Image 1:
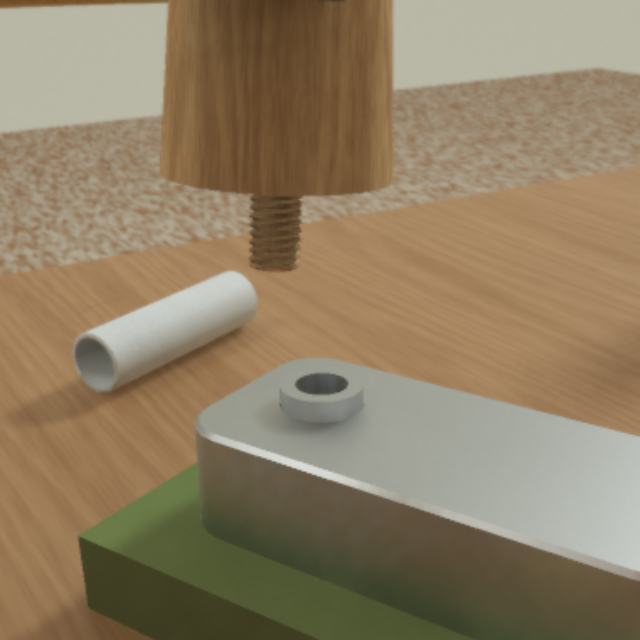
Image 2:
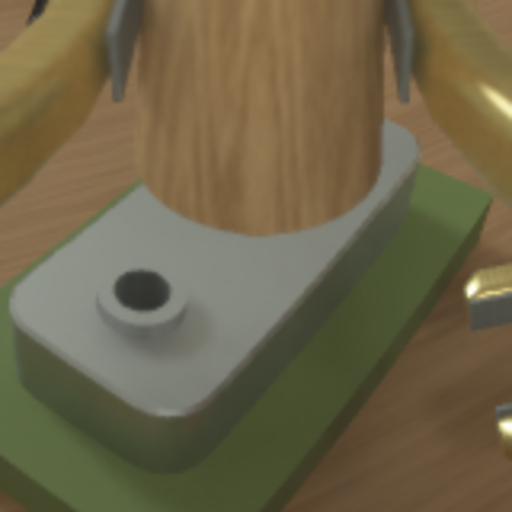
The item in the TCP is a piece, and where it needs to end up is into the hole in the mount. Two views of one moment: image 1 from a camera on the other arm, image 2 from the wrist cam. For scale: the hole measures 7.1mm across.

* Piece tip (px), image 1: (274,266)
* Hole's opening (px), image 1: (321,383)
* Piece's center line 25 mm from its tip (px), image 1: (280,29)
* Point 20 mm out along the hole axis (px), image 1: (319,236)
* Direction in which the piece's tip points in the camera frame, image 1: [-0.04, 0.92, 0.39]
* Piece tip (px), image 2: (255,220)
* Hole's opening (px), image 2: (142,290)
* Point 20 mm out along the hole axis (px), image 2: (148,181)
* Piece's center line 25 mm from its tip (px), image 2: (262,33)
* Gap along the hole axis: 20.1 mm
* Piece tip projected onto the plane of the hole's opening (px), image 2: (239,328)
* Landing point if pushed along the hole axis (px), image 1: (279,424)
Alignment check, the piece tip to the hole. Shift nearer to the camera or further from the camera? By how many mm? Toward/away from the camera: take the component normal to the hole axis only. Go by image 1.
Further, 11.8 mm
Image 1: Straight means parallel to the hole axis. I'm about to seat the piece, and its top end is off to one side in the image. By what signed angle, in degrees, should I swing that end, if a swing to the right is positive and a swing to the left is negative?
-3°
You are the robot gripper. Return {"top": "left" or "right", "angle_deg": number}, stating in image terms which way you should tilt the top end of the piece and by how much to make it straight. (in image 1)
{"top": "left", "angle_deg": 3}
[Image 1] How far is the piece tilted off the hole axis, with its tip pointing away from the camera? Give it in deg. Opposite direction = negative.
-4
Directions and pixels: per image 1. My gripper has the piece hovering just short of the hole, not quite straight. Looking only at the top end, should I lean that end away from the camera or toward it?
Toward the camera.
